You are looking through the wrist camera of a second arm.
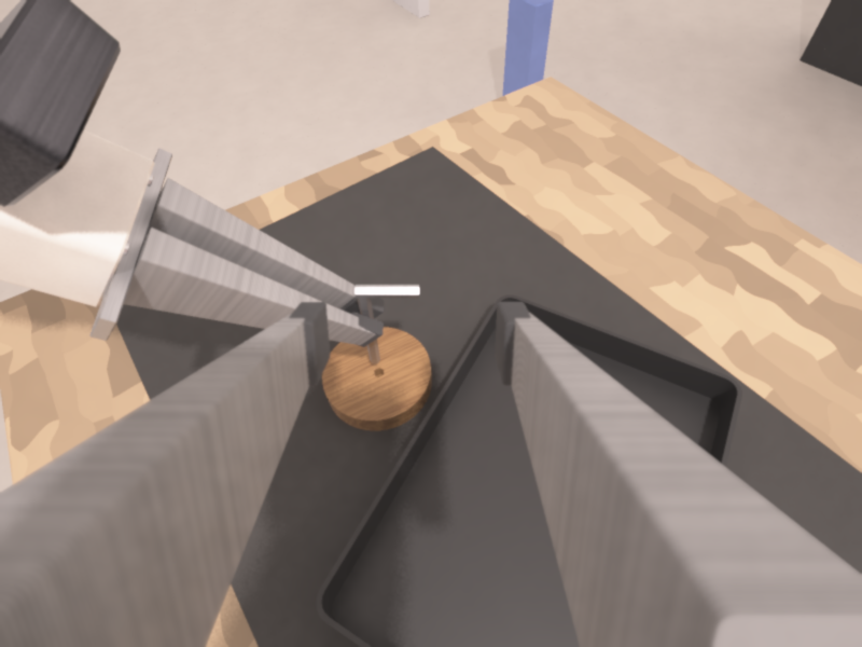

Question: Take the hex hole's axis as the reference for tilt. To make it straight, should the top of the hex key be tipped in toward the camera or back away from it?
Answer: It should be tipped 8 degrees back away from the camera.

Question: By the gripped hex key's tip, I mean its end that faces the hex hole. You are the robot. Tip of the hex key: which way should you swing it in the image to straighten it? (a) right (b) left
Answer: a

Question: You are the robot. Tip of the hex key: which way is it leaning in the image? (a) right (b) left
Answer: b

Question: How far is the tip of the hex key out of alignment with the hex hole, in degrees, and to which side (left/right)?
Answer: 2 degrees, left
